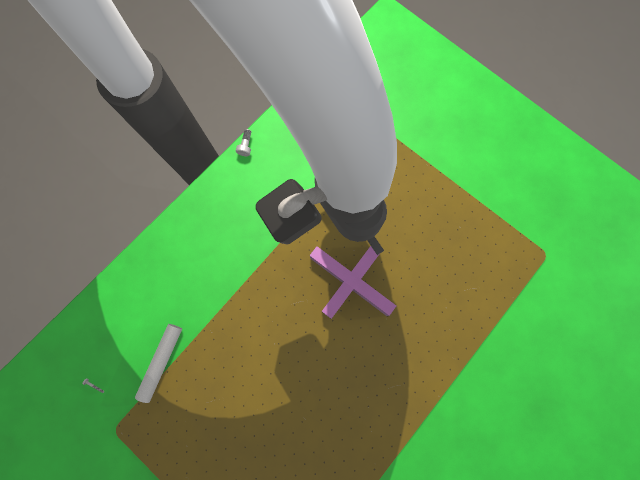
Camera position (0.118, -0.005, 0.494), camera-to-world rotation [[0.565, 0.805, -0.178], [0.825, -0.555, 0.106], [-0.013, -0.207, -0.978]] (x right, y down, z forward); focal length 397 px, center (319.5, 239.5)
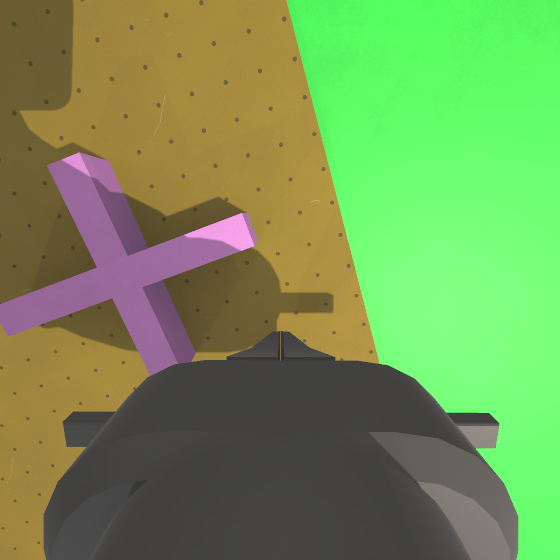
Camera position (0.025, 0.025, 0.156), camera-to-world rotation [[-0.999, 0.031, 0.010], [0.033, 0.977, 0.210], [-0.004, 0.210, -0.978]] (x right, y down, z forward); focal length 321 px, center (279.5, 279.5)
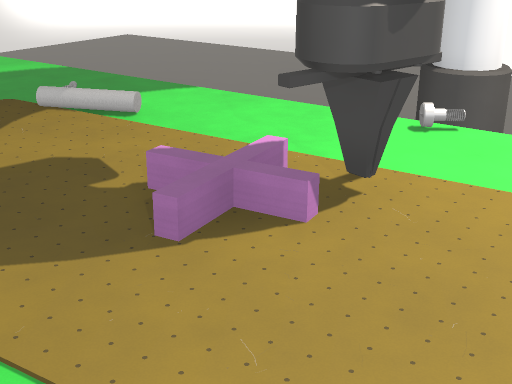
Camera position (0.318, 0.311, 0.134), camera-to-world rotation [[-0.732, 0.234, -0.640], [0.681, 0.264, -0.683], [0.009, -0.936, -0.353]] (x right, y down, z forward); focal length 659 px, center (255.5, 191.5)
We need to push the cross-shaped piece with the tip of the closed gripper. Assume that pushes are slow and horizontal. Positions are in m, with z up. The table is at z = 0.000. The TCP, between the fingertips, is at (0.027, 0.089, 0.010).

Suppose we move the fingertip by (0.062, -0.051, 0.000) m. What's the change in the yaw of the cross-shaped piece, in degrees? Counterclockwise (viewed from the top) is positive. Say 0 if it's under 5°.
26
